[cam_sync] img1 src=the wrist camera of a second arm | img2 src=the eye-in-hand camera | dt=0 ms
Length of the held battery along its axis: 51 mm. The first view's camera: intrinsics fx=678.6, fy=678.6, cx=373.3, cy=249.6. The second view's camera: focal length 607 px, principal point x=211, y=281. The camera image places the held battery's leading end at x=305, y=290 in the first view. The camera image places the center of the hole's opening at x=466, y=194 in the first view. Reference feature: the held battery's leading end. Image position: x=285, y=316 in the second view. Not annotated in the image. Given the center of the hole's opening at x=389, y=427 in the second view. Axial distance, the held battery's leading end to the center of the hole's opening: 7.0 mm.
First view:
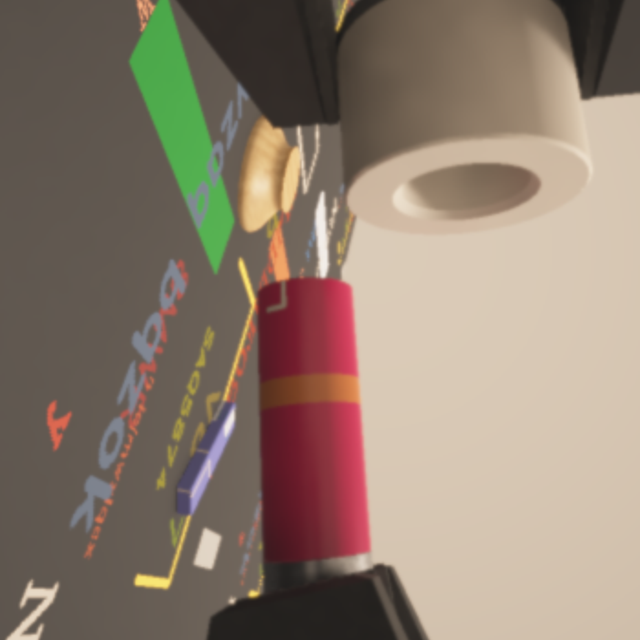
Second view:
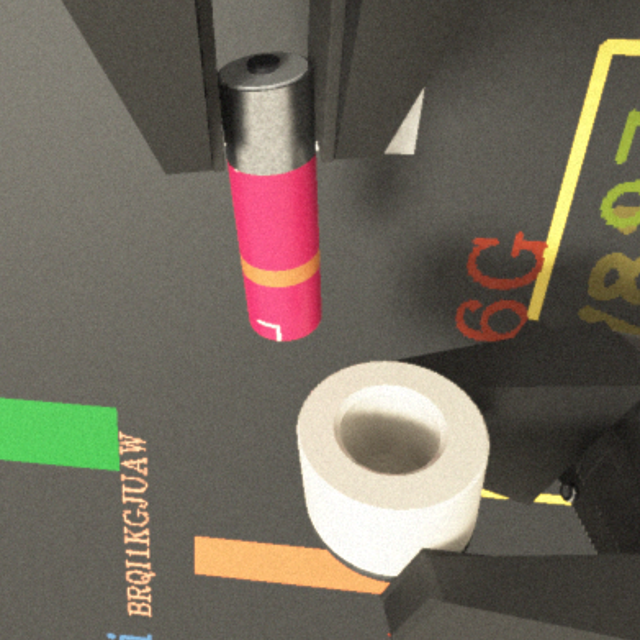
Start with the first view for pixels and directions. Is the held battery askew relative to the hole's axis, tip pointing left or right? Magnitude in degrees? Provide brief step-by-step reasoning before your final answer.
Tip at x=305, y=290
30 mm back along its center line: x=315, y=504
If it were straight, that would be at x=311, y=504
The difference has a component of 4.0 px right
At about 7.41 px/mm, that's 4.0 / 7.41 = 0.5 mm
Its rear end leans asin(0.5 / 30) = 1° that way, so its tip points left
So: 1° left
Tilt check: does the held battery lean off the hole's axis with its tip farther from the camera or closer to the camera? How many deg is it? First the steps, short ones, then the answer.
If it were straight, the held battery would be seen about 75° from end-on
It's seen about 73° from end-on
Its rear end leans 75 - 73 = 2° closer to the camera, so its tip points farther from the camera
So: 2° farther
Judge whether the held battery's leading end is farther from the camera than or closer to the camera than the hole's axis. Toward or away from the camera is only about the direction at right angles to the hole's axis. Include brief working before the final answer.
The first view: tip at x=305, y=290, hole at x=466, y=194
The second view: tip at x=285, y=316, hole at x=389, y=427
Let g be the gap along the axis, d the offset away from the first view's camera, and s the offset to the right in the first view
s ≈ -23.2 mm
In the first view it looks 11.2 mm out along the axis: 0.93 g + 0.37 d + 0.05 s = 11.2
In the second view it looks -20.2 mm across the axis (right is positive): -0.98 d + 0.19 s = -20.2
Solving: g = 6.9 mm, d = 16.1 mm
So: Farther
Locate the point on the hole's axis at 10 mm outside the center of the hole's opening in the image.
x=474, y=268
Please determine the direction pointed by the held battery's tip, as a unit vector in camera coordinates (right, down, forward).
[-0.08, -0.94, 0.34]
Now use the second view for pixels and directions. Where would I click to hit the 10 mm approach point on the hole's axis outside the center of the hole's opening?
x=389, y=389
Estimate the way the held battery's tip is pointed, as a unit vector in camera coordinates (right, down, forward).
[0.14, 0.76, 0.64]
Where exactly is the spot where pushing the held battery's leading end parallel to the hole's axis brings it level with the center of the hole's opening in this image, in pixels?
x=288, y=341
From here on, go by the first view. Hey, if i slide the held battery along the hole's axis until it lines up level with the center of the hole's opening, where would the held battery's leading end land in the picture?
x=303, y=245
